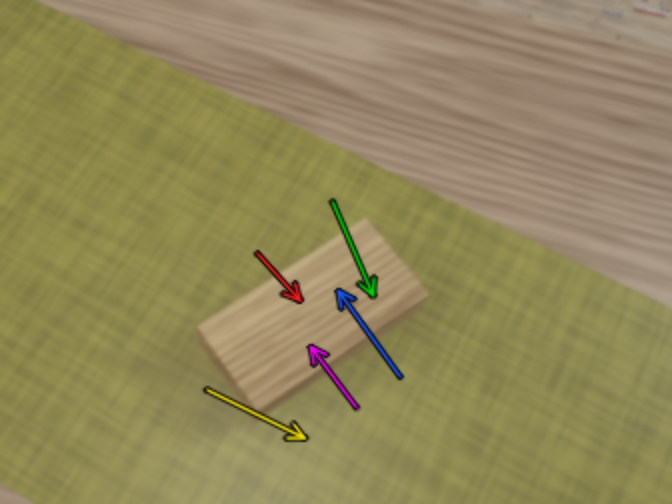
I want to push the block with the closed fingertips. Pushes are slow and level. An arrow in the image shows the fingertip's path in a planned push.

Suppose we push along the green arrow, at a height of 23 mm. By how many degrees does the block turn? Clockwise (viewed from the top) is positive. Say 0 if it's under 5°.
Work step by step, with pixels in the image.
The push goes from (332, 201) to (373, 295).
In the image, it goes mostly down.
The center of mass is at (311, 318). Projected to the push's height, it's at (313, 313).
The push's line passes right of the center of mass.
Pushing down, right of the center of mass, turns it clockwise.
Answer: 38
